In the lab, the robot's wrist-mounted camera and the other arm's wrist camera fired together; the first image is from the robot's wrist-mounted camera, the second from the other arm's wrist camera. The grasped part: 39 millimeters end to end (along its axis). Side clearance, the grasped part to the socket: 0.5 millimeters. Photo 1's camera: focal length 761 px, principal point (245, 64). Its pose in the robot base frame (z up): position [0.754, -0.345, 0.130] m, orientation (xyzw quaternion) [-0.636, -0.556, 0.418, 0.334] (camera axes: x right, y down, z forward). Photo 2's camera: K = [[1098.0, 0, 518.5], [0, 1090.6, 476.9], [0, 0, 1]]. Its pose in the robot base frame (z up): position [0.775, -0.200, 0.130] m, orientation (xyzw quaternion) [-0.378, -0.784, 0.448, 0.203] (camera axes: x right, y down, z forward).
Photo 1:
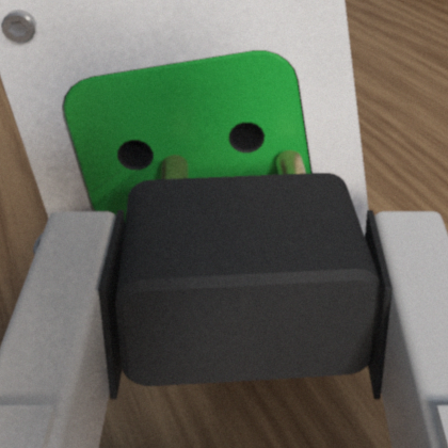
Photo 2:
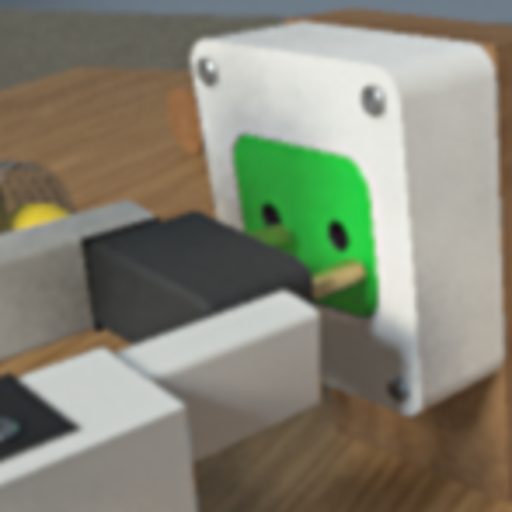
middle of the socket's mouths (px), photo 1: (190, 146)
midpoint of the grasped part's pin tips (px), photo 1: (232, 162)
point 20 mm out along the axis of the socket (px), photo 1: (186, 219)
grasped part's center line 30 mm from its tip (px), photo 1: (245, 285)
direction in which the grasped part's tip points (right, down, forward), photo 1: [-0.07, -0.42, 0.91]
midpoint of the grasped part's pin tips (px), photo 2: (319, 251)
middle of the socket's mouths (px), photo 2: (304, 226)
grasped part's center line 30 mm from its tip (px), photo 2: (191, 300)
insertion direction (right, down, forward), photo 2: [0.63, -0.41, 0.66]
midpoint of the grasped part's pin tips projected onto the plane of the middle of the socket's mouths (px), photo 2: (328, 247)
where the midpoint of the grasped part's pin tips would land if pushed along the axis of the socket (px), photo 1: (231, 154)
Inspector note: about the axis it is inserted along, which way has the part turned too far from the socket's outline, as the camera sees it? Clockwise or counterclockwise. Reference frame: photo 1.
clockwise
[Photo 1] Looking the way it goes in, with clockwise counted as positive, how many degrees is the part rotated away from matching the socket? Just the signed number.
+9.3
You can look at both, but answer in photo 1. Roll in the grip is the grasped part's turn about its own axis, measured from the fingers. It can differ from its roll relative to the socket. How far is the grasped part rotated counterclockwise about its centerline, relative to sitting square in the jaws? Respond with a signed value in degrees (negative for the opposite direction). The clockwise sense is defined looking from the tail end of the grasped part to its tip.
0.0
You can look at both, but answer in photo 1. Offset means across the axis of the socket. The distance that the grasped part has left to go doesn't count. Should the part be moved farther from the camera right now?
No
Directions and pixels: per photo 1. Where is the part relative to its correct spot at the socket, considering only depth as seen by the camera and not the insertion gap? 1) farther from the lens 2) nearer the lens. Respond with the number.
1
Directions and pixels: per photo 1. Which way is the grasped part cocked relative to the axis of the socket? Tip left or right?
left
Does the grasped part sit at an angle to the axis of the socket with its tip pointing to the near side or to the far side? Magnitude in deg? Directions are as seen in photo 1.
far side, 0.6°
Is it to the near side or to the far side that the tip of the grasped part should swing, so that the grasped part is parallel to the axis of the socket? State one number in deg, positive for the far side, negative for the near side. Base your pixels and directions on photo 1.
-0.6
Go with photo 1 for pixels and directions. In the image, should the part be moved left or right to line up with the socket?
Left
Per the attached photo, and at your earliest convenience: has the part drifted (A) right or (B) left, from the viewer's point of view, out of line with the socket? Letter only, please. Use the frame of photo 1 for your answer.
A
